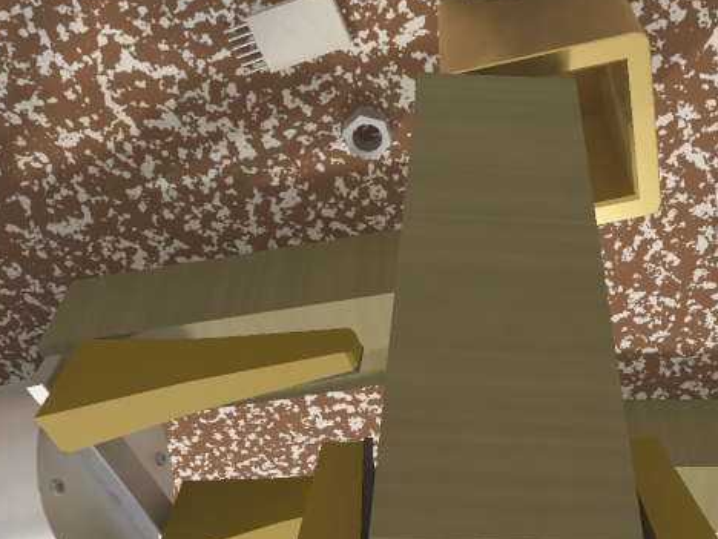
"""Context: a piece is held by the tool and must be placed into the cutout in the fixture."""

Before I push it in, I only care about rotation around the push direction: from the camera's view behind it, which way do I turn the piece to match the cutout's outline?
Counterclockwise
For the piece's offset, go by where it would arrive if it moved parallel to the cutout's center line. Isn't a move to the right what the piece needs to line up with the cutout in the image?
Yes
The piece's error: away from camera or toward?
Toward the camera.
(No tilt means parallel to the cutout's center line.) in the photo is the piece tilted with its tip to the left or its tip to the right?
right
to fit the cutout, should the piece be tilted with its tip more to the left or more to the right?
left
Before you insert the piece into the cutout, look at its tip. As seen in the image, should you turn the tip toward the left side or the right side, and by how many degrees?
The left side, 4.3 degrees
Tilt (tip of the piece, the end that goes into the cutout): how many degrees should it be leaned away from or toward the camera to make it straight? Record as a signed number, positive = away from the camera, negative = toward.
5.2°
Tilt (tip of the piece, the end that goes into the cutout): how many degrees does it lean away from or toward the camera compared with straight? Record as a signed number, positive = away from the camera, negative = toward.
-5.2°
